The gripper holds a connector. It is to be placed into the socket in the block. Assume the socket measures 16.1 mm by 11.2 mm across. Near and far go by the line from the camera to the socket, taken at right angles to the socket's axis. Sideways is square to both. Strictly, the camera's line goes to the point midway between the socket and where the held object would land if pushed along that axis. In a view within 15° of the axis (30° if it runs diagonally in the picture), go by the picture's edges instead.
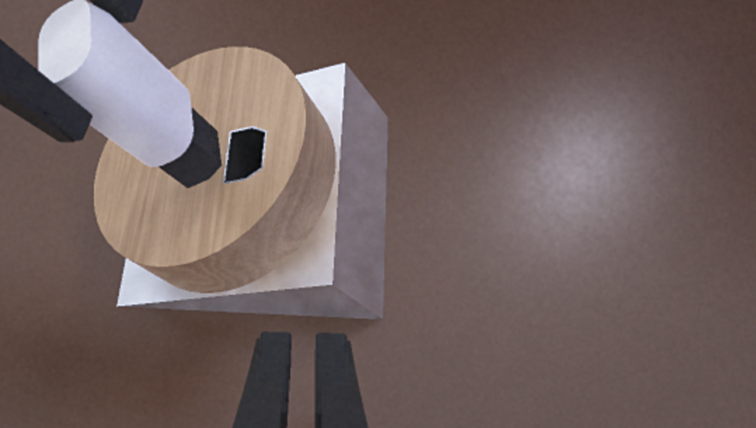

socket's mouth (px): [245, 153]
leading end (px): [202, 156]
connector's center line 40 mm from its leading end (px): [95, 67]
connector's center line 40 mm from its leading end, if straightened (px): [98, 58]
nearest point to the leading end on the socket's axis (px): [228, 135]
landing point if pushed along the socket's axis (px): [220, 172]
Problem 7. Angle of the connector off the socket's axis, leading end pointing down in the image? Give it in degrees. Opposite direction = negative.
-2.4
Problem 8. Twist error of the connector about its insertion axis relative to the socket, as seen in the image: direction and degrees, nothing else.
counterclockwise 13.1°
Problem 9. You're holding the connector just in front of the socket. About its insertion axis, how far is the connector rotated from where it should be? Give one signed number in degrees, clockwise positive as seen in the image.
-13.1°
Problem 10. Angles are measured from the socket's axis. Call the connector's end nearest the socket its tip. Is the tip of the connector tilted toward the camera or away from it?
away
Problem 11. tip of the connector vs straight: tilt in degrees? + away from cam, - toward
+2.2°
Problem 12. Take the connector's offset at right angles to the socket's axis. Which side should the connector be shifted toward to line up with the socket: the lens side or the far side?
the lens side
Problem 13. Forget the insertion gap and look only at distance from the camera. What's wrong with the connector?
Too far from the camera.
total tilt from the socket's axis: 3.2°
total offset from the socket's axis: 9 mm
